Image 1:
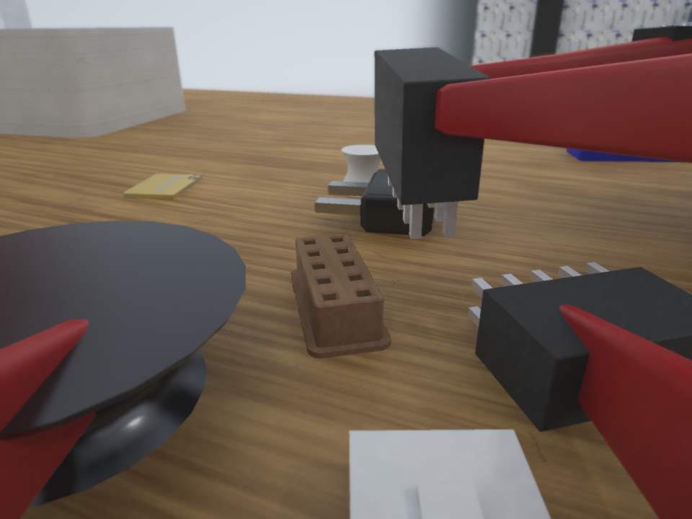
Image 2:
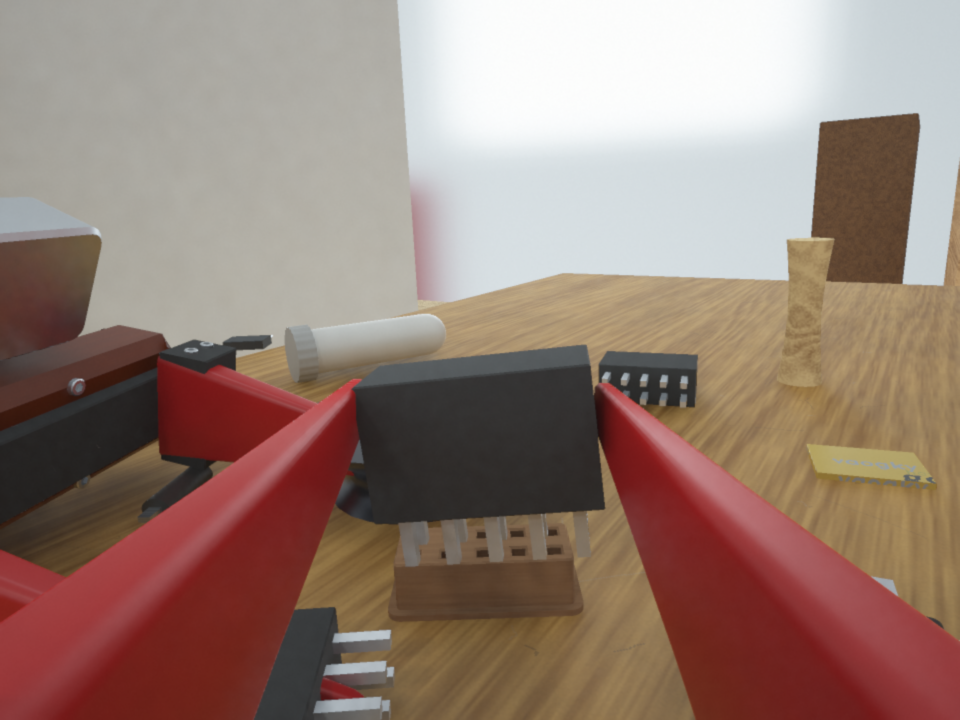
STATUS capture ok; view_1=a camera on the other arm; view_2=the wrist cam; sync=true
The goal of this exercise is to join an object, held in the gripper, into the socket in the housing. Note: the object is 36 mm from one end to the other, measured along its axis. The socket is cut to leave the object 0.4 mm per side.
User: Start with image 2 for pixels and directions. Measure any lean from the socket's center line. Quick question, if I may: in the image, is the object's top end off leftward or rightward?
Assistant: It is off 5° leftward.
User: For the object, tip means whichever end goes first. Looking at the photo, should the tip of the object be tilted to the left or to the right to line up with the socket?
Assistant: To the left.
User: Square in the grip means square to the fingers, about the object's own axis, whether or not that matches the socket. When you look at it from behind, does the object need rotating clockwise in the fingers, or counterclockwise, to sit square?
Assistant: counterclockwise
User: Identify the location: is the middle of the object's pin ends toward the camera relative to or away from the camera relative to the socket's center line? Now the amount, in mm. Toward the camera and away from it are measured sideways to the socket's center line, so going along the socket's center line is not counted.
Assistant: toward, 23.4 mm
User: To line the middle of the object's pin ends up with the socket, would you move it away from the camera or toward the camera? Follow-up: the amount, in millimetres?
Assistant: away, 23.4 mm
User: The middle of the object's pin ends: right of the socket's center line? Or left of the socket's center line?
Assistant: right
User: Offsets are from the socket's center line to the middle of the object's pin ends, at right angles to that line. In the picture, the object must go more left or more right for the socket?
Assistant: More left
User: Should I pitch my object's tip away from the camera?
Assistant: Yes.
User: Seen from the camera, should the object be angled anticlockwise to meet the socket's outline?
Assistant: Yes
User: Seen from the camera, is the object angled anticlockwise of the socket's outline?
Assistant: No
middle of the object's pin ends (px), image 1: (417, 206)
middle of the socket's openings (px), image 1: (334, 264)
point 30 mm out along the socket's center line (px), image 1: (331, 148)
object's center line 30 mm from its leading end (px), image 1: (422, 89)
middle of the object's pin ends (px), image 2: (499, 547)
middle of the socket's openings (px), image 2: (483, 542)
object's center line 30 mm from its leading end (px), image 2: (478, 396)
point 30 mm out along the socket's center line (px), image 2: (477, 420)
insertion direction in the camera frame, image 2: [0.04, 0.97, 0.23]
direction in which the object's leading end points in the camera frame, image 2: [0.13, 0.97, 0.18]
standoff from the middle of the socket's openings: 12.7 mm
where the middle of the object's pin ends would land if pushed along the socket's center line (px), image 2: (501, 605)
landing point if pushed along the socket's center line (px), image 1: (415, 250)
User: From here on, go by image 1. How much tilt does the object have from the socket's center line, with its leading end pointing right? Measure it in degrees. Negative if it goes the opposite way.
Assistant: +1
